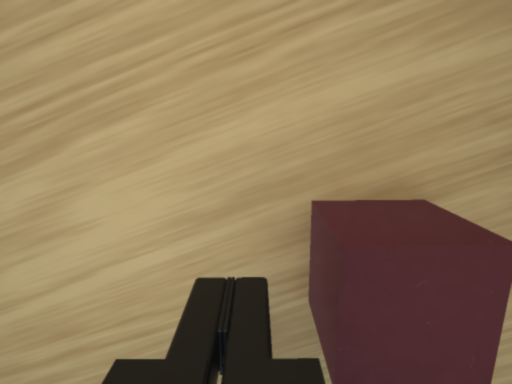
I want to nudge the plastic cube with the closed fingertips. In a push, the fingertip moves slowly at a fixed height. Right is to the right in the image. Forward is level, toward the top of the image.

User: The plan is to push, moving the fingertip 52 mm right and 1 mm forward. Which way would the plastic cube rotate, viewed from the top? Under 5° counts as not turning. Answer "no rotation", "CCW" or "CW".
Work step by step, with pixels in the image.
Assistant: The push goes from (231, 294) to (369, 292).
In the image, it goes mostly right.
The center of mass is at (386, 280). Projected to the push's height, it's at (395, 291).
The push's line passes through the center of mass.
Pushing right, through the center of mass, slides it with almost no turn.
Answer: no rotation
